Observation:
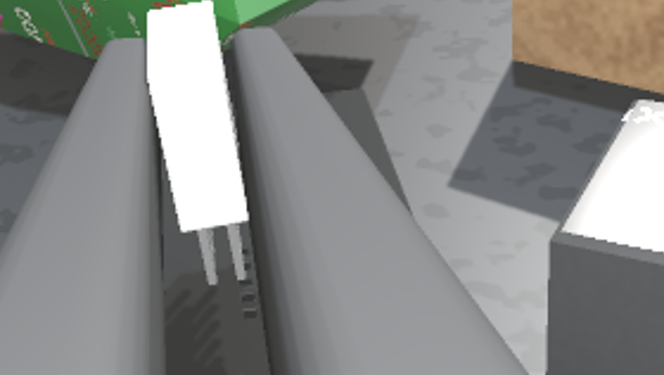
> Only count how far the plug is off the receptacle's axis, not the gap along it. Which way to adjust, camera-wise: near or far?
Far.

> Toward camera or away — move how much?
1.4 mm away from the camera.

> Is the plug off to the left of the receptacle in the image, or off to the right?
It's off to the left.

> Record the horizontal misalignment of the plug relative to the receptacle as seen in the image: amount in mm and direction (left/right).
4.0 mm left

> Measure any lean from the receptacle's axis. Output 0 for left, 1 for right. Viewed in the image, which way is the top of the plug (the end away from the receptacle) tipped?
0

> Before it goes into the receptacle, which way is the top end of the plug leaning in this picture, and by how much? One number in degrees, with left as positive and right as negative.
4°

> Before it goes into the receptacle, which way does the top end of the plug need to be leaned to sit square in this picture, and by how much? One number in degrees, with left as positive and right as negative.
-4°
